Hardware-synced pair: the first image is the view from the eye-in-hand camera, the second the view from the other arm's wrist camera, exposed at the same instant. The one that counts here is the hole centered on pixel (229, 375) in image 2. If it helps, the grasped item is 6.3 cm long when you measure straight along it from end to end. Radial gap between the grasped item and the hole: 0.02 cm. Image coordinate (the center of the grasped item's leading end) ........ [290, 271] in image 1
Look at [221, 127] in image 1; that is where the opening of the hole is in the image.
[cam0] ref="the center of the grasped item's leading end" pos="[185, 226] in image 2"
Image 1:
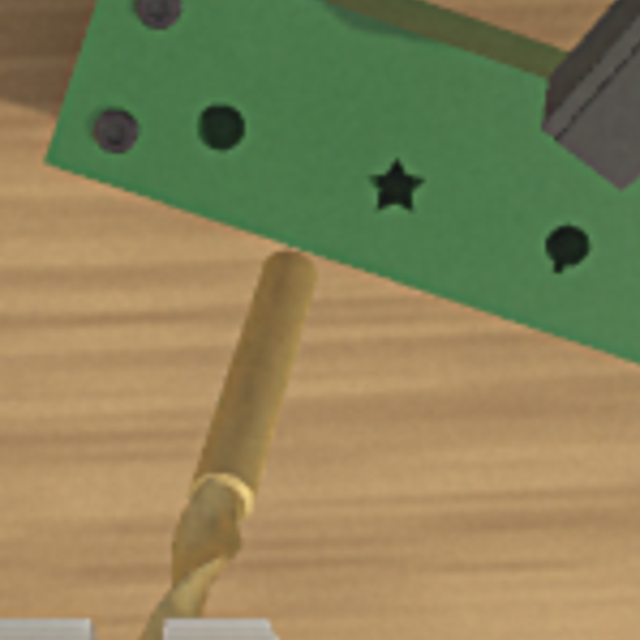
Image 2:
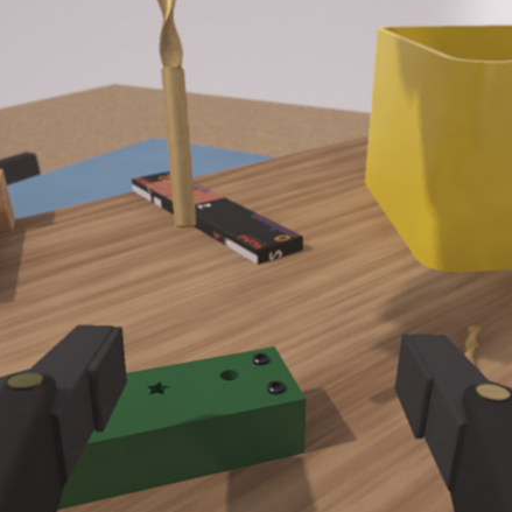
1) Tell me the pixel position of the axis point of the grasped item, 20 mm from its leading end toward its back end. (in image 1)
[243, 425]

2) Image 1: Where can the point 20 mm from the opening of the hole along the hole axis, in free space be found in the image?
[205, 190]

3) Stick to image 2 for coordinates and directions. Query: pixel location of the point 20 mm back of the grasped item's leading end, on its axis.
[176, 117]

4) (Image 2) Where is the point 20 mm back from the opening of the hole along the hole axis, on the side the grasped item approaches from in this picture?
[224, 302]

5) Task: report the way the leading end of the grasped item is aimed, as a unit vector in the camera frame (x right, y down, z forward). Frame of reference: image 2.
[0.03, 0.93, 0.36]

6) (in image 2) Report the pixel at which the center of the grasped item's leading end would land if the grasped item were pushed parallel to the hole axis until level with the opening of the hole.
[201, 386]

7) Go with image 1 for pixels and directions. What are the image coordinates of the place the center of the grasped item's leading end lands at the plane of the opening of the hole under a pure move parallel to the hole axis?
[304, 131]

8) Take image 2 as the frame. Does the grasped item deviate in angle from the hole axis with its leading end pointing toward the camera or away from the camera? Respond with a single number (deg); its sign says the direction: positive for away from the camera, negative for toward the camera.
-14

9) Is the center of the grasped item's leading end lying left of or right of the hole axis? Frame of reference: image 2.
left

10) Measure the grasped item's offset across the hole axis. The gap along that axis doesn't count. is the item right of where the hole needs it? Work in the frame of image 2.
no

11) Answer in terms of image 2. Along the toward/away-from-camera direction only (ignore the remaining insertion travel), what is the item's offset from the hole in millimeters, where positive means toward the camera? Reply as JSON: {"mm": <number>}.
{"mm": 4}

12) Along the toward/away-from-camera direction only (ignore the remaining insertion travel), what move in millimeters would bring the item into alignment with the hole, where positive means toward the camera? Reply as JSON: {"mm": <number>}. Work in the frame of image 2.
{"mm": -4}
